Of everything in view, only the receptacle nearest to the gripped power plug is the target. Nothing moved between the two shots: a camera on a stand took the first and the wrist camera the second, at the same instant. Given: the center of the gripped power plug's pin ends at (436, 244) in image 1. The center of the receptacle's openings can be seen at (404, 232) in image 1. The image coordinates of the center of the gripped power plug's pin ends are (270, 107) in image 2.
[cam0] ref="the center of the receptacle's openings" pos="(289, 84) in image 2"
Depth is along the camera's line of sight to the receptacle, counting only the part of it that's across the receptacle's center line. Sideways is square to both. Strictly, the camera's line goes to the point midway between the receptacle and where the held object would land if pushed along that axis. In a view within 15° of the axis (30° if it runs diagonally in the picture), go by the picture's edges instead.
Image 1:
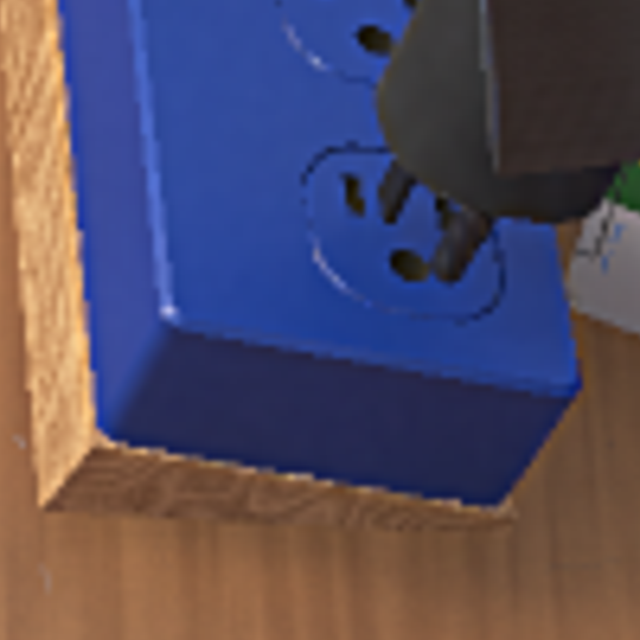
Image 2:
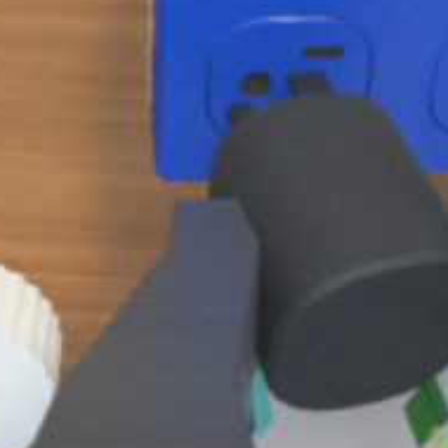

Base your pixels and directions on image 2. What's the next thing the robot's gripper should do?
Swing the gripped power plug's back end 7.6° to the left and 3.0° nearer to the camera, pivoting on its leading end. Shift the gripped power plug 4 mm to the right and 2 mm nearer to the camera. Then guide it straight in.
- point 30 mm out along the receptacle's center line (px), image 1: (495, 82)
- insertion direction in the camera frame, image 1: [-0.19, 0.63, 0.75]
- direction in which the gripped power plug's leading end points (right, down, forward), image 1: [-0.21, 0.73, 0.65]
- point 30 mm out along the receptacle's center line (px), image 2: (321, 198)
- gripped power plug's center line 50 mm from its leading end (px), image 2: (373, 323)
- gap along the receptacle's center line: 2 mm
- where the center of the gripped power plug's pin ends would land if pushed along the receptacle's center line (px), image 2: (268, 99)
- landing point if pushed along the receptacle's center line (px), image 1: (429, 255)
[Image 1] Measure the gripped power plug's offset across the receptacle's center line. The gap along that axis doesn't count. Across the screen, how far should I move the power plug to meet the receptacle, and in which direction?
4 mm to the left
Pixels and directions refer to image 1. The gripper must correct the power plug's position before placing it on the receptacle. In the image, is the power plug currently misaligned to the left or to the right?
To the right
